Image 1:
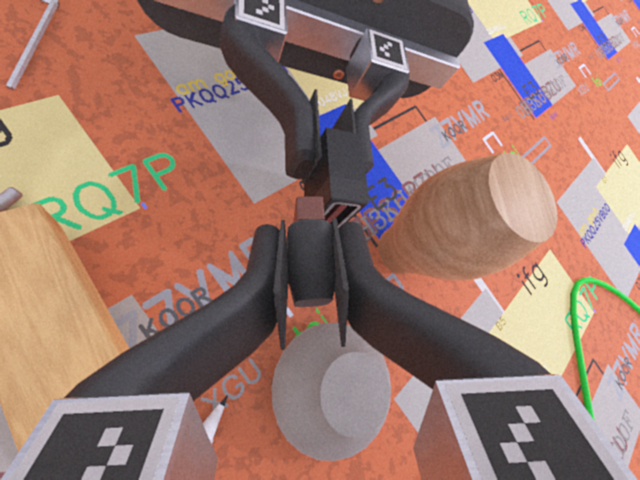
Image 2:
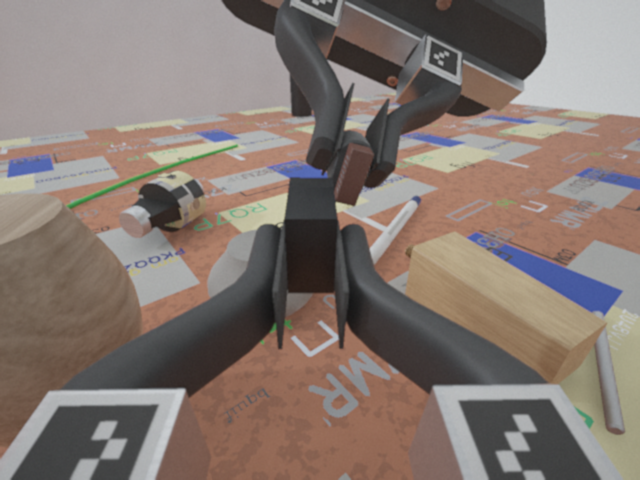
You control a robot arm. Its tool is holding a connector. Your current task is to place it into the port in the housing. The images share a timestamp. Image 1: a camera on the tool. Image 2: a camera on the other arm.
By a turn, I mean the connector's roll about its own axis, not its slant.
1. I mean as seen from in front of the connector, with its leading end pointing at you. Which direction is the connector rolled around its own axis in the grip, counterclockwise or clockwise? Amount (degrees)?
counterclockwise, 6°

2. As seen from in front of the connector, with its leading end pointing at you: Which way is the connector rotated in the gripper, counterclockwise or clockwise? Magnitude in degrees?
counterclockwise, 6°
